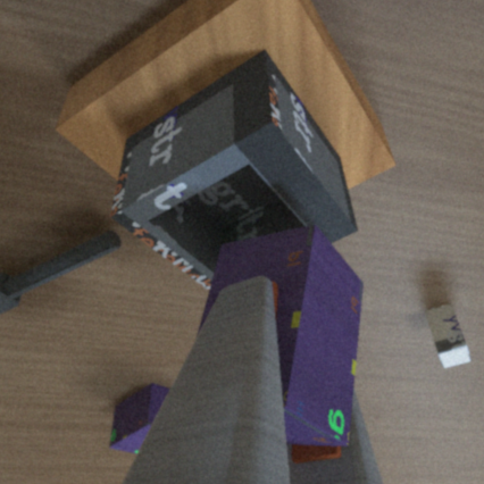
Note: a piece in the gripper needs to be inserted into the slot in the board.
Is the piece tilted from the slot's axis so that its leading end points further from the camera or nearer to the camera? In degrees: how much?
nearer, 9°
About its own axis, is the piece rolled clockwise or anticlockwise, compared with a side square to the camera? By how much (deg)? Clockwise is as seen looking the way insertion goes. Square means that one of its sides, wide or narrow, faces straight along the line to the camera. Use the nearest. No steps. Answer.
anticlockwise, 36°
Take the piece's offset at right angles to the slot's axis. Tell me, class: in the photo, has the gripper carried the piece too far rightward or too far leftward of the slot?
It has carried it too far rightward.
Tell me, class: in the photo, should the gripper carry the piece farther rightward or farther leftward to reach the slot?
It should carry it farther leftward.
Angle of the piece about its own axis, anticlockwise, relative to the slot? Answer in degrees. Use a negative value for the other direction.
-1
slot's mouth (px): (234, 229)
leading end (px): (294, 263)
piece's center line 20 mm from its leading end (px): (281, 332)
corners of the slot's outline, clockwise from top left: (147, 220), (249, 163), (315, 237), (223, 281)
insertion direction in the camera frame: [-0.10, -0.76, 0.64]
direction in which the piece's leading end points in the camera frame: [0.15, -0.84, 0.52]
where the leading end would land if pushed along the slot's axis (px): (290, 229)
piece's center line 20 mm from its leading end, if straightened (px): (302, 327)
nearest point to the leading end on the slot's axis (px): (235, 264)
